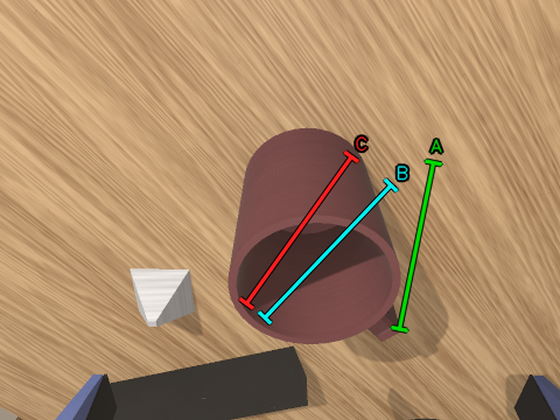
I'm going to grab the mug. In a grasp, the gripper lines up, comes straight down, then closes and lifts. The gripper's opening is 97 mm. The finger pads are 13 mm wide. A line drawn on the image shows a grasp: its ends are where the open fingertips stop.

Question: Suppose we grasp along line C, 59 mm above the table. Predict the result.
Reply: It's held firmly, and lifts cleanly.
